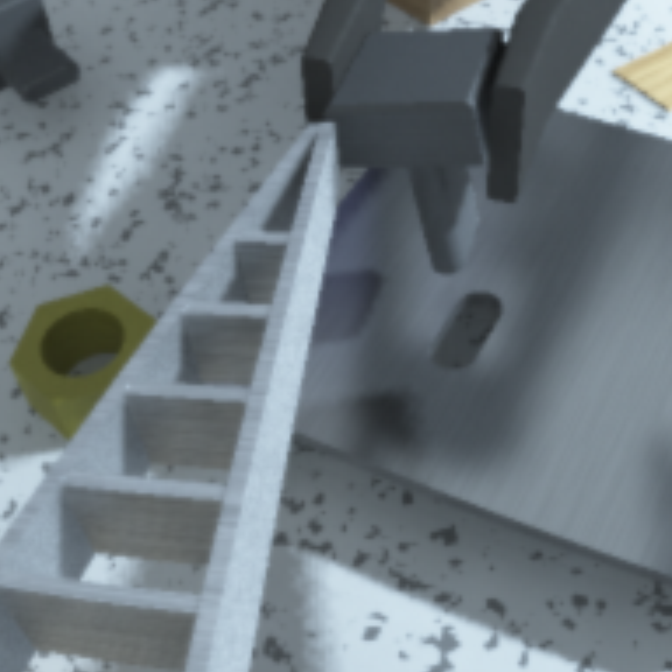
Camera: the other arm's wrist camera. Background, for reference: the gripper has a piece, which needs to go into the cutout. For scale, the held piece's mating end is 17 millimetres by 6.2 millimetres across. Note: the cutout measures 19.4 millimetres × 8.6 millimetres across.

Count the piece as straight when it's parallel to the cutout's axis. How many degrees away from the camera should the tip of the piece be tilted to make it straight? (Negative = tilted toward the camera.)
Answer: 5°
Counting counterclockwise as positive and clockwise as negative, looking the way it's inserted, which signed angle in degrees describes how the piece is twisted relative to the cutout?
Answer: 14°
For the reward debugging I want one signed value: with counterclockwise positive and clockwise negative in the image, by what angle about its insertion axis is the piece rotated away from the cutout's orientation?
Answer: 14°
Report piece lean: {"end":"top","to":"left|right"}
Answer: {"end":"top","to":"left"}
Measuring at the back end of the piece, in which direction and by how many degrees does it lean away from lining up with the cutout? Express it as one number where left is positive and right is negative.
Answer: +9°
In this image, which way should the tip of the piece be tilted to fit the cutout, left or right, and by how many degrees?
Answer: Left, 9 degrees
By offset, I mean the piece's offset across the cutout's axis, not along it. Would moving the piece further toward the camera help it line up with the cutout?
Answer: Yes
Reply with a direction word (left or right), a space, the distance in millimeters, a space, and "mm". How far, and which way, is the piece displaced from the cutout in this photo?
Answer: left 1 mm
